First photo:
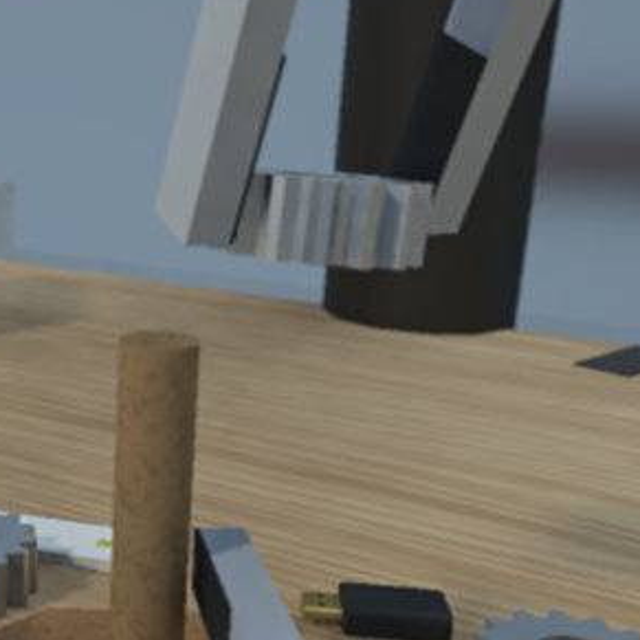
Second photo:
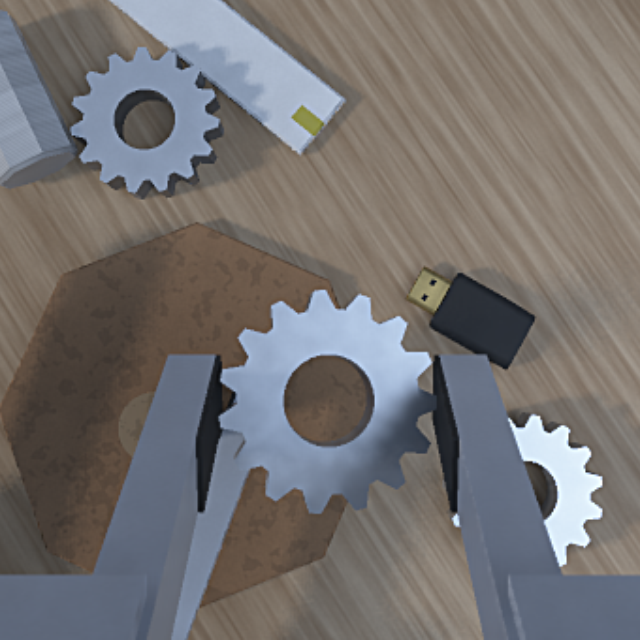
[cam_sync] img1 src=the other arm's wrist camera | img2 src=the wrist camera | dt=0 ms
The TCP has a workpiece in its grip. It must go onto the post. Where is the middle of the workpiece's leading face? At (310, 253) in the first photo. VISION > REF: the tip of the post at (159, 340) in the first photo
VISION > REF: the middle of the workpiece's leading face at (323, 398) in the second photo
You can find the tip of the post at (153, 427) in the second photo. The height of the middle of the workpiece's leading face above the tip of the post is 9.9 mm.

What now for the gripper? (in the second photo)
Swing the workpiece's rear end 4 deg to the left, pivoting on its leading end. Move the workpiece 27.0 mm to the left and 5.1 mm toward the bottom of the picture. Then guide it straight on.
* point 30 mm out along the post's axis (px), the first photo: (169, 116)
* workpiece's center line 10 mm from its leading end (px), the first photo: (319, 184)
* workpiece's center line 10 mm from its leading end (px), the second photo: (328, 400)
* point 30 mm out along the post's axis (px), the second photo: (120, 443)
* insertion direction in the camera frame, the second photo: [0.00, 0.13, 0.99]
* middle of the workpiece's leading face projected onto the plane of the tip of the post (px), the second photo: (324, 395)
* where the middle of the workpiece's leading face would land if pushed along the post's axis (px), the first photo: (305, 319)
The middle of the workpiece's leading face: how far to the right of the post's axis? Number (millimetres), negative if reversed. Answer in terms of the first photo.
20.3
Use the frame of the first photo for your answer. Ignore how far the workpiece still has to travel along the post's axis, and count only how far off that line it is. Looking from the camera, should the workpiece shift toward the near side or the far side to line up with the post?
Near side
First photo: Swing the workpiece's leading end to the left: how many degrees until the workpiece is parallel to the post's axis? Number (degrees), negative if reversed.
-3
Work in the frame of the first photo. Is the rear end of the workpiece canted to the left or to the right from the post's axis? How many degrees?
3 deg right
